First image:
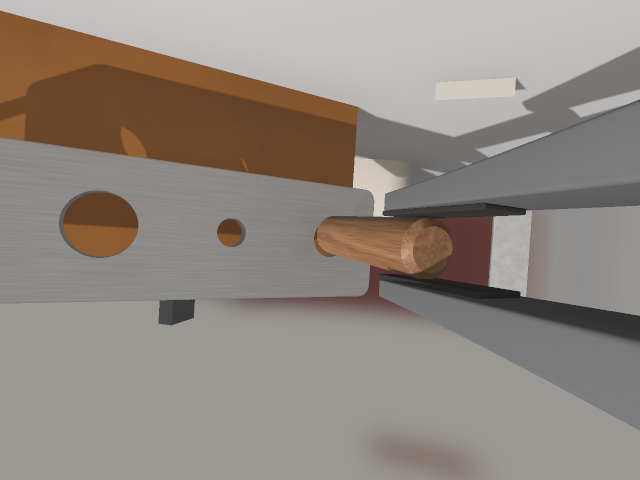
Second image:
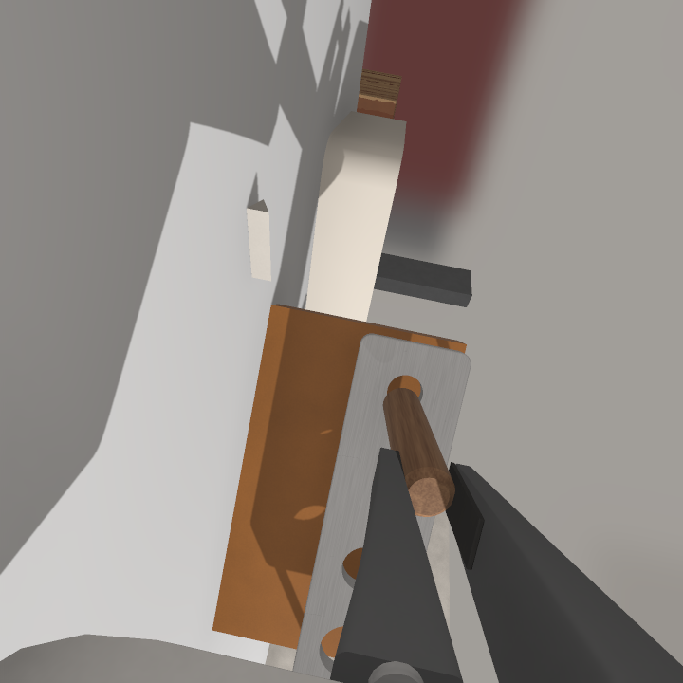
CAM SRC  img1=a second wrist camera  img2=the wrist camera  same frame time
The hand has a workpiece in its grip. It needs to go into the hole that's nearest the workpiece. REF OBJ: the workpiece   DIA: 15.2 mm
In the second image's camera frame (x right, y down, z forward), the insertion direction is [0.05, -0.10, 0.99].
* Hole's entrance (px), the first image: [330, 239]
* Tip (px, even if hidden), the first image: [332, 234]
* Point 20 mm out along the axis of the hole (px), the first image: [355, 240]
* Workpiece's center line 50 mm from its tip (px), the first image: [398, 244]
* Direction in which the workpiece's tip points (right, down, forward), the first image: [-0.35, -0.08, 0.93]
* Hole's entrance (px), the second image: [405, 392]
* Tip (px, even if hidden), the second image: [400, 403]
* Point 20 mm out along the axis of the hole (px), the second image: [410, 404]
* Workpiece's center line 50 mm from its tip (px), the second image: [419, 466]
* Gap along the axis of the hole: 8 mm
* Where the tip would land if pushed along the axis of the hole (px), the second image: [399, 398]
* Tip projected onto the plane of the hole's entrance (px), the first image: [323, 234]
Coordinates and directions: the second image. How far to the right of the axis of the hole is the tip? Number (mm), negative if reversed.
-2
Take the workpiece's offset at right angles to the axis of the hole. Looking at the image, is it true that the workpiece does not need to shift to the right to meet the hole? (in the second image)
No
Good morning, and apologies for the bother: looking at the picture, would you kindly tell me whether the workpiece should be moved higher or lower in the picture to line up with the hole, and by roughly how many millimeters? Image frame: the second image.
Higher, by 3 mm
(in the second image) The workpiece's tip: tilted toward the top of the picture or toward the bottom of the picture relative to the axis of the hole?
Up
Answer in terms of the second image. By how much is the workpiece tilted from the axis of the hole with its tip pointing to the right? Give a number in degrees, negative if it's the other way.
-1.2
